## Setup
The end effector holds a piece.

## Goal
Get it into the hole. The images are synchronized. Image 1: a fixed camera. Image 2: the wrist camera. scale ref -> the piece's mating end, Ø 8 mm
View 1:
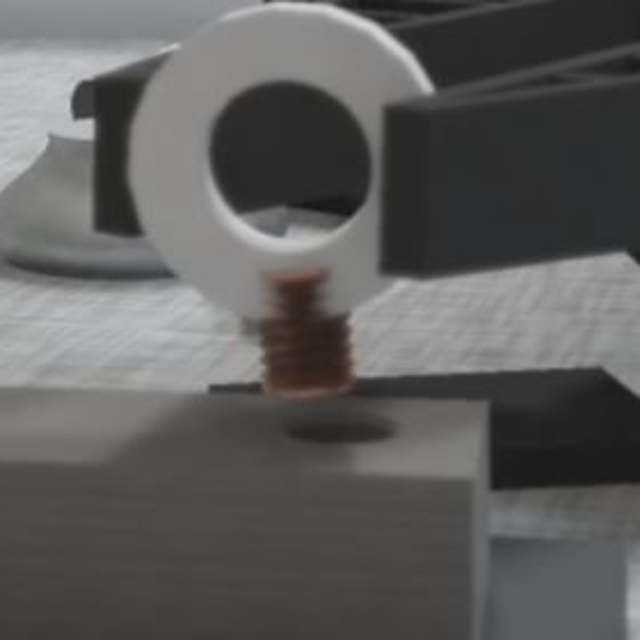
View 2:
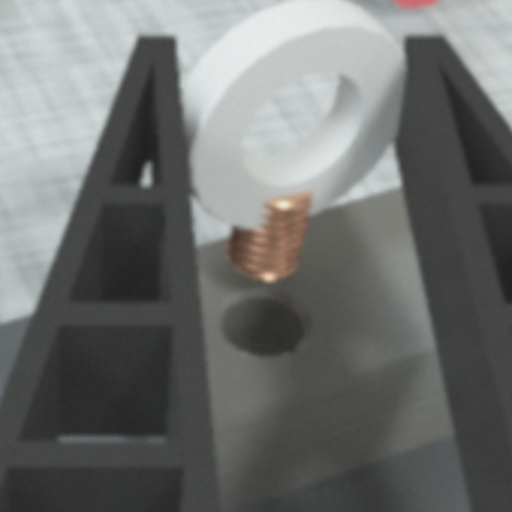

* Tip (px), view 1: (309, 386)
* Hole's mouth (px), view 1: (340, 427)
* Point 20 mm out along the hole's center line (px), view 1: (338, 192)
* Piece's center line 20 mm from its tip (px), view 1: (287, 145)
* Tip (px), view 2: (261, 257)
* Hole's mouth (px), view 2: (263, 321)
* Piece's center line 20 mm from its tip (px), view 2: (293, 106)
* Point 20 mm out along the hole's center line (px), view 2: (283, 178)
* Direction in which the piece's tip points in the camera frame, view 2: [-0.08, 0.81, 0.57]
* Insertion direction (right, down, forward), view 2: [-0.01, 0.79, 0.61]
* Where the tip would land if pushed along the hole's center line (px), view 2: (257, 288)
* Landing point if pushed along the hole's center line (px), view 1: (310, 442)
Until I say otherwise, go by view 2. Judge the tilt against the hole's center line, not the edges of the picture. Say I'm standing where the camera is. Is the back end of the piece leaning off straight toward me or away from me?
Away
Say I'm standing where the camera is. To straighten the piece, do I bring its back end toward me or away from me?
Toward
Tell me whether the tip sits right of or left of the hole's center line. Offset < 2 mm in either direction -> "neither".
neither
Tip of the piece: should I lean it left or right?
Right.
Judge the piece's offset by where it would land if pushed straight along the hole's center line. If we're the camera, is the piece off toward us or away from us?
away from us
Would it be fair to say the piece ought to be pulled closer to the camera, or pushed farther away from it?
pulled
